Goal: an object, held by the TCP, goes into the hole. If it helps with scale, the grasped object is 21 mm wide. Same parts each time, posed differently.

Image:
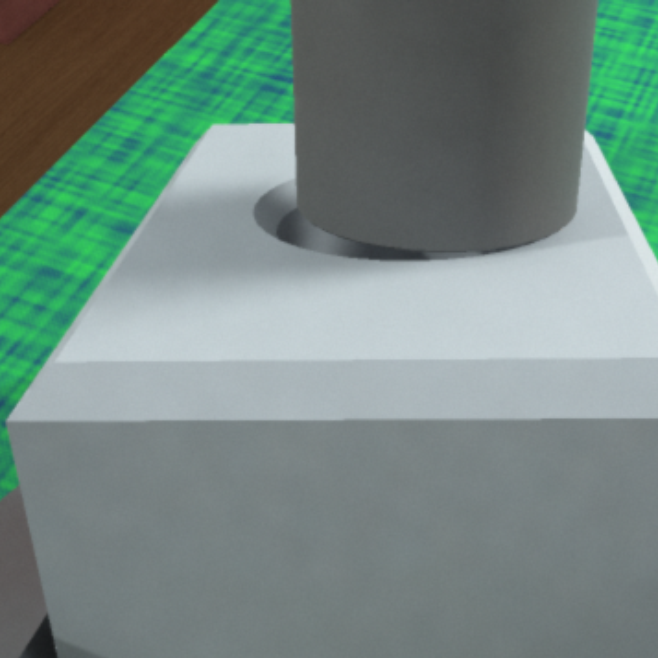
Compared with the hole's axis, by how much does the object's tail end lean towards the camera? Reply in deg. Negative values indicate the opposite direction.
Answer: 1

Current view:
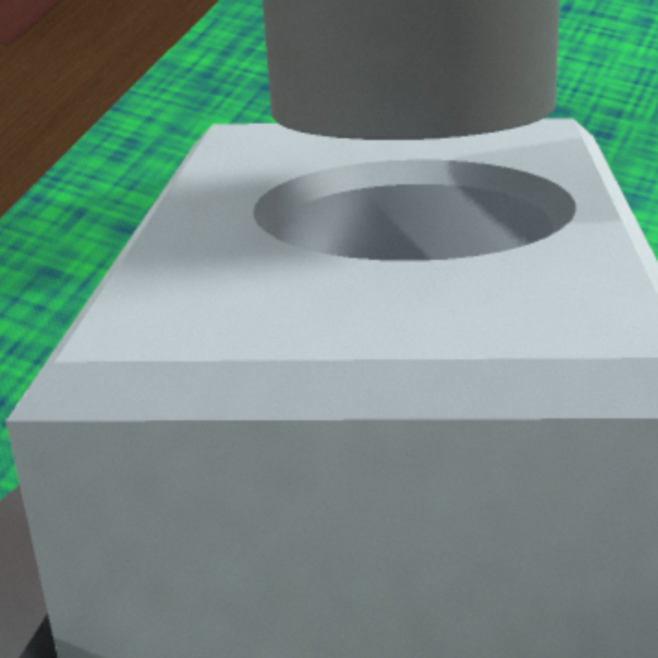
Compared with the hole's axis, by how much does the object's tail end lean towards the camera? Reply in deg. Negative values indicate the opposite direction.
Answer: -3

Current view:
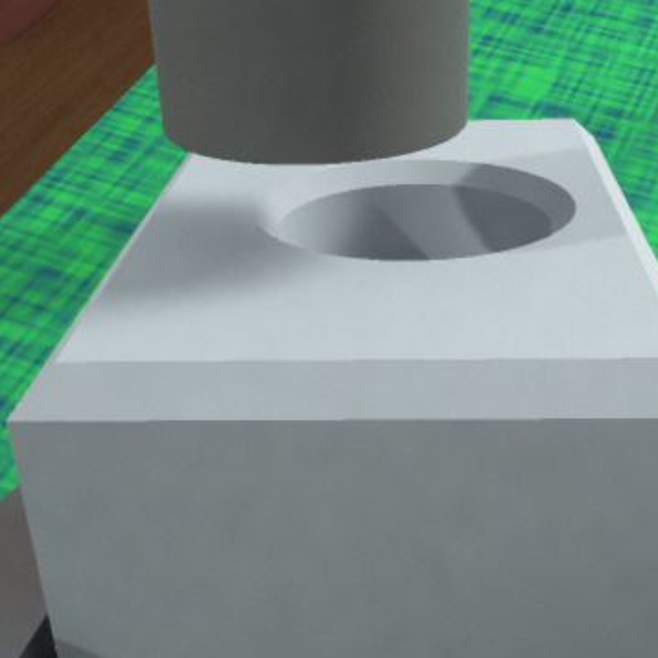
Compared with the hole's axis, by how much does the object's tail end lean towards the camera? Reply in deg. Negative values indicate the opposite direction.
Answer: 0
